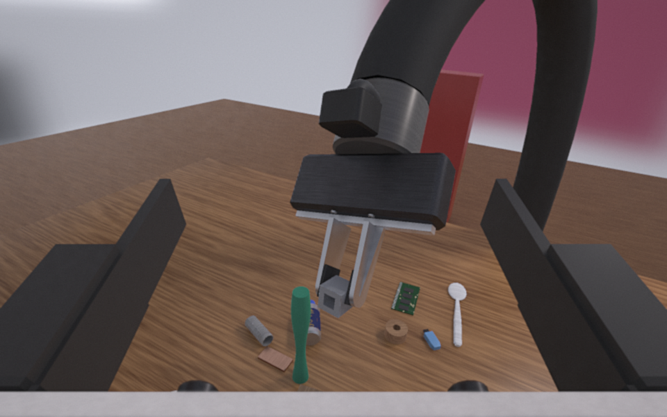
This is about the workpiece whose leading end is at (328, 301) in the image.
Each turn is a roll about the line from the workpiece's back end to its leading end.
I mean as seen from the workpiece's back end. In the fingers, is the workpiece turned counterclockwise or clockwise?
Counterclockwise
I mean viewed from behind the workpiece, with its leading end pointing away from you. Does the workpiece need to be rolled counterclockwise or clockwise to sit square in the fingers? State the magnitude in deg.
Clockwise, 12°
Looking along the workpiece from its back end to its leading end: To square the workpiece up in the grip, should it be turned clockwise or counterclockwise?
Clockwise
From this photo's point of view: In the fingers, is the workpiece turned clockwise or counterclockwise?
Clockwise
